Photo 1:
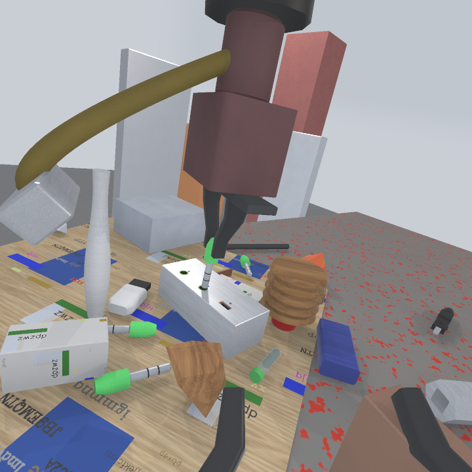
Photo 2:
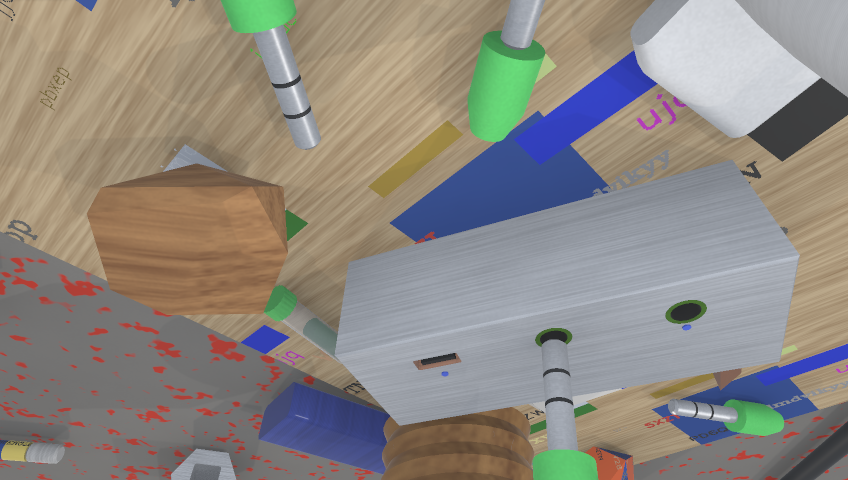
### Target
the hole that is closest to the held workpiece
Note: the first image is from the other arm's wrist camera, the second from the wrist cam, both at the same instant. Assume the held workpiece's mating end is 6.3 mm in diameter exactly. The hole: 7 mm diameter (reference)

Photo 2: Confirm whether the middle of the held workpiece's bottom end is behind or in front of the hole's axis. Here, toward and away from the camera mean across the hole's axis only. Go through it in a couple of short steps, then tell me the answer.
Photo 2: tip at (553, 343), hole at (553, 338)
Photo 1: tip at (204, 287), hole at (203, 287)
Let g be the gap along the axis, d the offset away from photo 2's camera, and s the offset to the right in photo 2
s ≈ -0.2 mm
In photo 2 it looks 1.3 mm out along the axis: 0.84 g + 0.55 d = 1.3
In photo 1 it looks 1.2 mm across the axis (right is positive): 0.78 d - 0.62 s = 1.2
Solving: g = 0.6 mm, d = 1.4 mm
=> behind

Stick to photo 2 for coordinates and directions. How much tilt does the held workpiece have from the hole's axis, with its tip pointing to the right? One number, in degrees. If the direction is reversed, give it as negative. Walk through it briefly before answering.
Tip at (553, 343)
30 mm back along its center line: (564, 462)
If it were straight, that would be at (578, 463)
The difference has a component of 13.7 px to the left
At about 4.8 px/mm, that's 13.7 / 4.8 = 2.9 mm
Its tail end leans asin(2.9 / 30) = 6° that way, so its tip points to the right
=> 6
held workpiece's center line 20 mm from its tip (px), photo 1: (208, 269)
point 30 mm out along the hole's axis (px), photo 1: (208, 259)
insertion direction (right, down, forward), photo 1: [-0.19, 0.92, 0.34]
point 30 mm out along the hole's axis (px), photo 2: (577, 457)
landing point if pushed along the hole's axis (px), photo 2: (553, 341)
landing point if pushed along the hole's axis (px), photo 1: (204, 287)

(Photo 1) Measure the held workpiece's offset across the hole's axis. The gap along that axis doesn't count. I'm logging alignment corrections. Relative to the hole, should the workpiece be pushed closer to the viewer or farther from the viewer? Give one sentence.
It should be pushed closer to the viewer.

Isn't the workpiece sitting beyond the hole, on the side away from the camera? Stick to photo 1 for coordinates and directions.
Yes
